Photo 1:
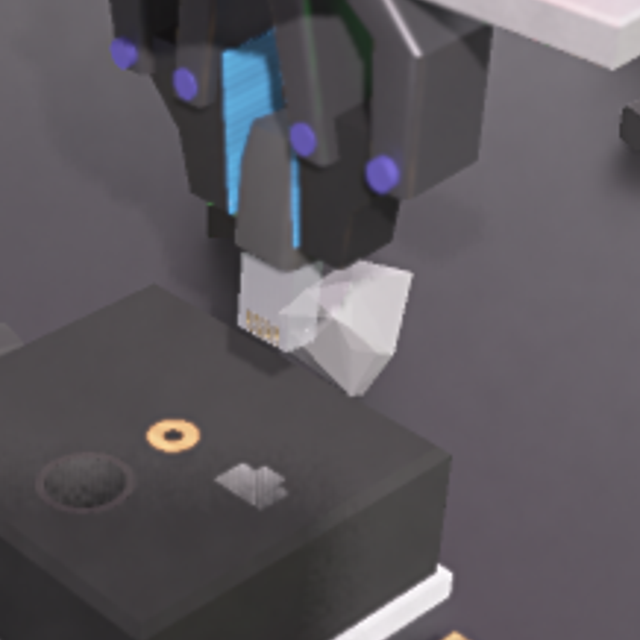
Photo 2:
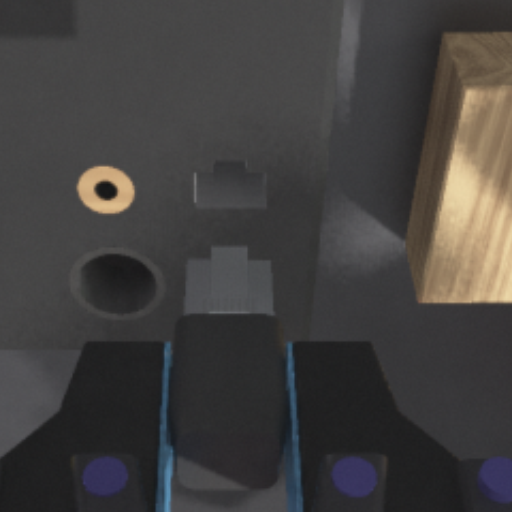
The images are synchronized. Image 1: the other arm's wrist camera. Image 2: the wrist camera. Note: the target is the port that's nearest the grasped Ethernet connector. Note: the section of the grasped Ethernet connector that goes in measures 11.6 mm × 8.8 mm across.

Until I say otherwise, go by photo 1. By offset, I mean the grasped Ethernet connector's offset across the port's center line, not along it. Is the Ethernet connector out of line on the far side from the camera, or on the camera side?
On the far side from the camera, 4 mm.
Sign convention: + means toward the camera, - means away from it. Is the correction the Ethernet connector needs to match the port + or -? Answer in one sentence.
The correction is +.
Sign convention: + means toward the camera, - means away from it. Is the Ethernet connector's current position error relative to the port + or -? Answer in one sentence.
The error is -.
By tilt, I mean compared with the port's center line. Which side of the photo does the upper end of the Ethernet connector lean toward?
The right.
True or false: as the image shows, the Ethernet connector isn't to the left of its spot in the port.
True
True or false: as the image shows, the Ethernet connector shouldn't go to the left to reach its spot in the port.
False
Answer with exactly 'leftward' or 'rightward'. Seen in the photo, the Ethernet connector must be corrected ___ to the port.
leftward
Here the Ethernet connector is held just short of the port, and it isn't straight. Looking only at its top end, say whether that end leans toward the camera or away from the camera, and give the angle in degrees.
Away from the camera, 3°
